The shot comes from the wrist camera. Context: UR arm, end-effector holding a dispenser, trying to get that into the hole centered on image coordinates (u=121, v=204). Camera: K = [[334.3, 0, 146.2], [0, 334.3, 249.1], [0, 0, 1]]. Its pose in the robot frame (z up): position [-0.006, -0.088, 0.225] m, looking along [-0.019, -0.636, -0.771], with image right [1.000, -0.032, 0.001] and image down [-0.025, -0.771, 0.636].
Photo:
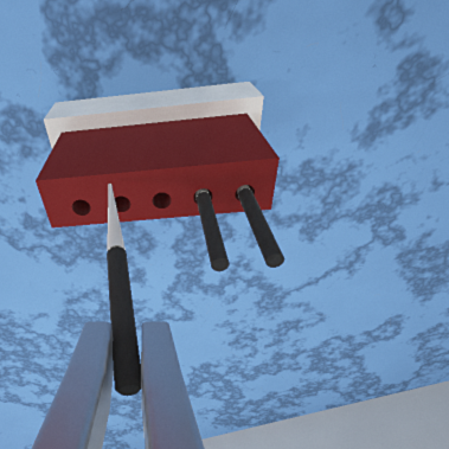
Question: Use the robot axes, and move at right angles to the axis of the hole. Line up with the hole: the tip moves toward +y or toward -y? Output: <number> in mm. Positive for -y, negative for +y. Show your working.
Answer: Move to the right ≈ 7.1 mm, along [0.98, -0.21, 0.00]
Move away from the viewer ≈ 13.9 mm, along [-0.21, -0.98, 0.00]
y: 7.1 × -0.21 + 13.9 × -0.98 = -15.1 mm
Answer: 15.1

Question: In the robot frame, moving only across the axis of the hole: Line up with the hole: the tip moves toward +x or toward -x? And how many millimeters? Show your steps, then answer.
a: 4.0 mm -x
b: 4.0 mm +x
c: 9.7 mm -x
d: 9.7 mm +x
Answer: Move to the right ≈ 7.1 mm, along [0.98, -0.21, 0.00]
Move away from the viewer ≈ 13.9 mm, along [-0.21, -0.98, 0.00]
x: 7.1 × 0.98 + 13.9 × -0.21 = 4.0 mm
Answer: b

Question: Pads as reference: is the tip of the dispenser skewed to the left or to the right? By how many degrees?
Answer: 7° left

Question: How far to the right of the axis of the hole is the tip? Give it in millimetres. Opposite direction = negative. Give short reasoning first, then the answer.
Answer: Tip at (110, 184), hole at (121, 204)
Gap along the axis ≈ 5.7 mm
Pushed straight in, it lands at (110, 179)
Its miss has a component of 13.6 px to the left
Scale that way ≈ 1.91 px/mm
Offset = 13.6 / 1.91 = 7.1 mm
Answer: -7.1

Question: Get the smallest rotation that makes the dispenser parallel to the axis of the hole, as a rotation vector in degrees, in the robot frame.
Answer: [-1, -7, 0]

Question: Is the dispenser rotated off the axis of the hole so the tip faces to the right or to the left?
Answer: Left

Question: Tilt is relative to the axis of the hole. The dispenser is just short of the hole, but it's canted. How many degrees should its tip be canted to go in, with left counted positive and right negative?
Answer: -7°

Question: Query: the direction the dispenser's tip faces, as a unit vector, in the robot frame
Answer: [-0.13, 0.01, -0.99]

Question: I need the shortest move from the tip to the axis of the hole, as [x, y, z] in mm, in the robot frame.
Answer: [4.1, -15.1, 0.0]

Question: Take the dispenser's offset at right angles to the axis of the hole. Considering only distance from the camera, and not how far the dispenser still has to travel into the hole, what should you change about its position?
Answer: Move it farther from the camera

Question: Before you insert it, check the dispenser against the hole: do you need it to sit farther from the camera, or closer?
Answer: Farther
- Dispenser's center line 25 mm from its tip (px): (112, 212)
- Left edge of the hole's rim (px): (111, 202)
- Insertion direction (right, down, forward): [0.00, -0.64, 0.77]
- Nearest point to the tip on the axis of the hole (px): (120, 210)
